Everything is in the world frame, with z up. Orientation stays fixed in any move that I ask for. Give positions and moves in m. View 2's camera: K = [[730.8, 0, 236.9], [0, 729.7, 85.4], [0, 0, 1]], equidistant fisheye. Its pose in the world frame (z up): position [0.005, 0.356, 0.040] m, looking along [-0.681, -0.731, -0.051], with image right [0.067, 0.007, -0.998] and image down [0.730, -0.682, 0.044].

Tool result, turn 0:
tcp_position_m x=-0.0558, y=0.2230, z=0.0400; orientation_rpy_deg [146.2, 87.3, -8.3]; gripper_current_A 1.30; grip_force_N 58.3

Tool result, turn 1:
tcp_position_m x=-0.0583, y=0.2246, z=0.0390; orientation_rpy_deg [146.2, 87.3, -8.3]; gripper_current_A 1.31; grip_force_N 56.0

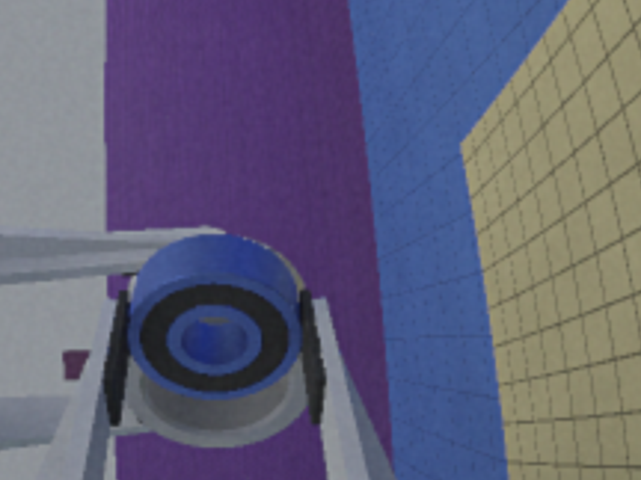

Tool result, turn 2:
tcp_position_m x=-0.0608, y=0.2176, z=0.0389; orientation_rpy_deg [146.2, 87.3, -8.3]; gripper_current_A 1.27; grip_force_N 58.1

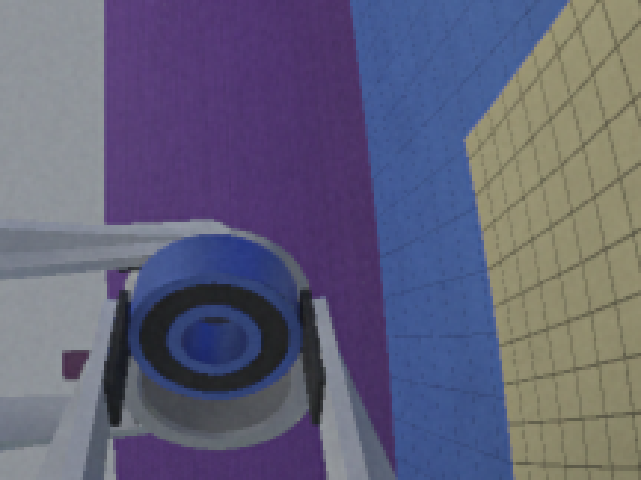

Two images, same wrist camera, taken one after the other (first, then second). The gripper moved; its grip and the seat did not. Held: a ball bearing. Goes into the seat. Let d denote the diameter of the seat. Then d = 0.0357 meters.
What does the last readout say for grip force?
58.1 N
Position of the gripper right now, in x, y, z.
x=-0.0608, y=0.2176, z=0.0389
